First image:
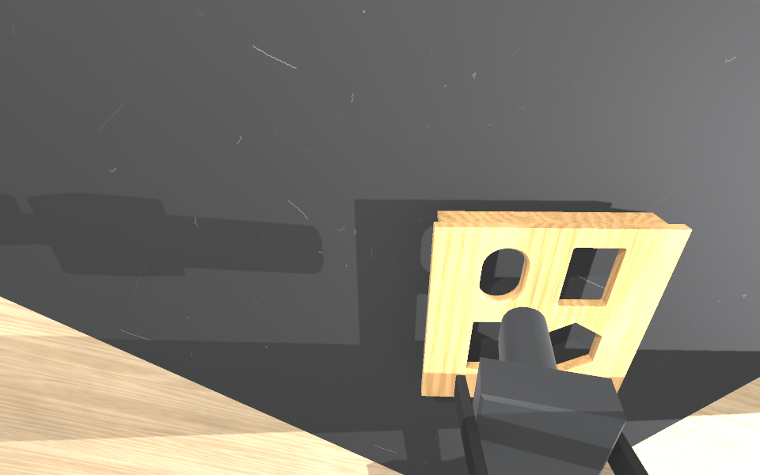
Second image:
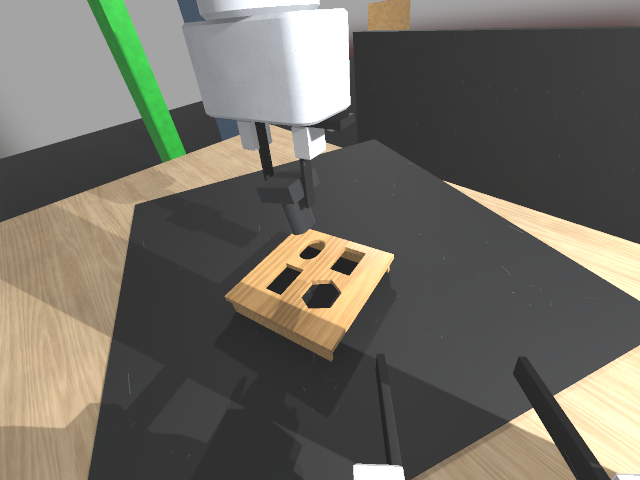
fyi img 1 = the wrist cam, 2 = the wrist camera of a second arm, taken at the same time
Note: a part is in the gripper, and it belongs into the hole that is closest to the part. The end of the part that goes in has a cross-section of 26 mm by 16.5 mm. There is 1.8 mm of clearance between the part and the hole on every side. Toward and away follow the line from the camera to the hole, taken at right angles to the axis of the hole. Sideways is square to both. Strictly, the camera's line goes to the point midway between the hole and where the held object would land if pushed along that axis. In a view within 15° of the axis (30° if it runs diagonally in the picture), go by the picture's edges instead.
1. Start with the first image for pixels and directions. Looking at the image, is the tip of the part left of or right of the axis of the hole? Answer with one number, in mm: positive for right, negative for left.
-2.3

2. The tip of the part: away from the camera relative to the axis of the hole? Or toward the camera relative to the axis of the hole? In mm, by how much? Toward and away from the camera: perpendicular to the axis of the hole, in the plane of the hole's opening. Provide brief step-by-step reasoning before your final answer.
The first image: tip at [521, 332], hole at [503, 276]
The second image: tip at [303, 226], hole at [311, 248]
Let g be the gap along the axis, d the offset away from the first image's camera, and s the offset to the right in the first image
s ≈ -2.3 mm
In the first image it looks 22.8 mm out along the axis: 0.62 g + 0.78 d + 0.01 s = 22.8
In the second image it looks 20.5 mm out along the axis: 0.77 g - 0.62 d - 0.16 s = 20.5
Solving: g = 30.3 mm, d = 5.2 mm
So: 5.2 mm away

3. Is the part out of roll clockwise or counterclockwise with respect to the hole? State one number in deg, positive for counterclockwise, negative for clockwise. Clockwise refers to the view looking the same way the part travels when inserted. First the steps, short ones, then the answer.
Across its tip, its midline runs from [499, 329] to [543, 335]
Matched to the hole, that would run from [499, 329] to [543, 335]
So it's rolled about 0°
So: 0

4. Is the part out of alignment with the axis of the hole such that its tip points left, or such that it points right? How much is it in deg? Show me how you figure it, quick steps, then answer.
Tip at [521, 332]
30 mm back along its center line: [530, 395]
If it were straight, that would be at [548, 397]
The difference has a component of 16.4 px left
At about 3.14 px/mm, that's 16.4 / 3.14 = 5.2 mm
Its rear end leans asin(5.2 / 30) = 10° that way, so its tip points right
So: 10° right
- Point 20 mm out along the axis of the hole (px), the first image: [515, 305]
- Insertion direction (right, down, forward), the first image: [0.04, -0.49, 0.87]
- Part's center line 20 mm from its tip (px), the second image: [296, 207]
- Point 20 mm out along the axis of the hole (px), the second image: [308, 232]
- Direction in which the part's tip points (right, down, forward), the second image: [0.27, 0.81, 0.52]
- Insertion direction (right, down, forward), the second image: [0.11, 0.78, 0.62]
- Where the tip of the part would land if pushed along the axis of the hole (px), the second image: [308, 252]
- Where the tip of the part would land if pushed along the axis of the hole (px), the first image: [501, 286]

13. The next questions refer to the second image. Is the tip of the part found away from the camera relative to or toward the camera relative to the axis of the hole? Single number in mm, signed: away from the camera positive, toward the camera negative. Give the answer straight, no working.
-4.4

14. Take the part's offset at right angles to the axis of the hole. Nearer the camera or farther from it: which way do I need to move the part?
Farther from it.

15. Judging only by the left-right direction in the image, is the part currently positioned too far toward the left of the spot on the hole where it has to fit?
Yes
